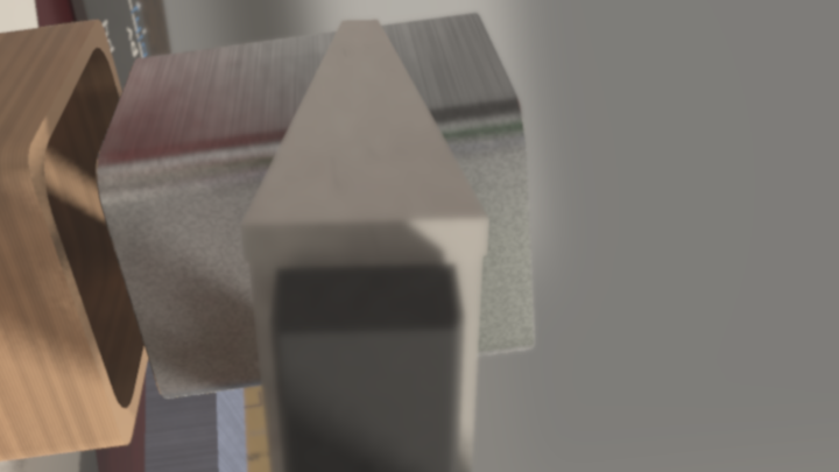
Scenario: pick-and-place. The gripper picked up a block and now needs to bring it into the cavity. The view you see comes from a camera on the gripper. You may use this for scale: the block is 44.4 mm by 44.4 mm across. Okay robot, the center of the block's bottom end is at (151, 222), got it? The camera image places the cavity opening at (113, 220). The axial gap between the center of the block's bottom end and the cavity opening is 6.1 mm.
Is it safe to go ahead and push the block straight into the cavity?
Yes. It's lined up and straight, so guide it straight in.
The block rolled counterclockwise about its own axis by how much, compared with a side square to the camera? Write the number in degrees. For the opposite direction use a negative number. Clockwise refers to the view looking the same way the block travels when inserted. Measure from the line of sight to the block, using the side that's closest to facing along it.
+31
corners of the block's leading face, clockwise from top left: (138, 47), (192, 255), (165, 415), (89, 172)
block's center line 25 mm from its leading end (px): (300, 201)
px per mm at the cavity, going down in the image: 6.1
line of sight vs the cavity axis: 74 degrees
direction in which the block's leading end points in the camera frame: [-0.99, 0.13, 0.00]
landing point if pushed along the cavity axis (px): (114, 227)
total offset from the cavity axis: 1.2 mm
